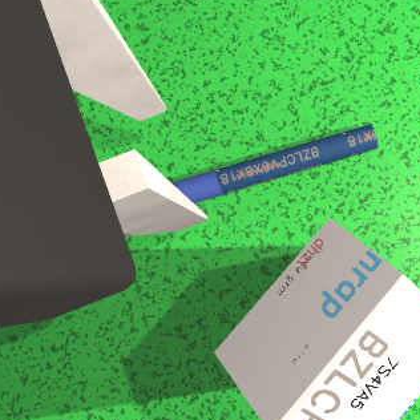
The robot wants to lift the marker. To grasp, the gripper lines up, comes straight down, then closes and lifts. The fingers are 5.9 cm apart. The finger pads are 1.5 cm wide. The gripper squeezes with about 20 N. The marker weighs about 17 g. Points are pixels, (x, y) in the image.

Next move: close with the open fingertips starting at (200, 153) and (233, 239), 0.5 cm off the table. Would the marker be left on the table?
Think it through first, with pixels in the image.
Way in: clear.
The fingers overlap it by 1.1 cm from their tips.
Width at the pads: 1.5 cm
Once gripped, the pads press on it head-on.
Weight: about 17 g
Center of mass: (266, 168), 3.3 cm horizontally from the middle of where it's gripped
The pads can hold that.
Answer: No.
